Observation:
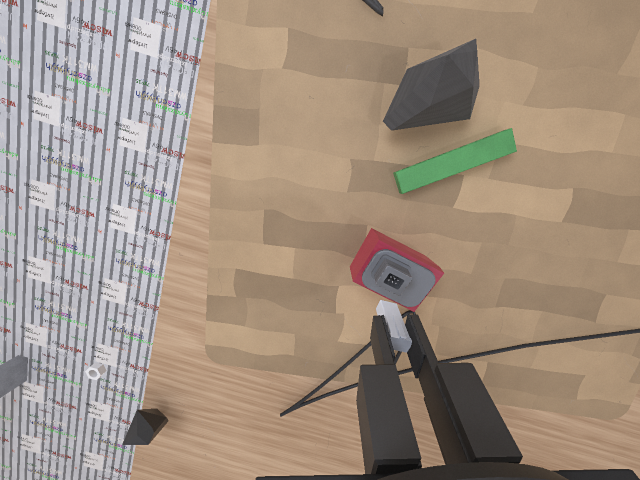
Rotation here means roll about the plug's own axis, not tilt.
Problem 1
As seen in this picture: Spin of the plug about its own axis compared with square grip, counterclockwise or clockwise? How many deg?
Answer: 18° clockwise
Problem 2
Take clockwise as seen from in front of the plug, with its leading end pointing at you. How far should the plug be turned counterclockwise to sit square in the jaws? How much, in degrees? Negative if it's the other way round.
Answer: -18
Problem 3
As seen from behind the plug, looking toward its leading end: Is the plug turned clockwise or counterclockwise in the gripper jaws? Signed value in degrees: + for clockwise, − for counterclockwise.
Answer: 18
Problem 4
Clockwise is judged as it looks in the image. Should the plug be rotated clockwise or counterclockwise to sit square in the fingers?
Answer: counterclockwise
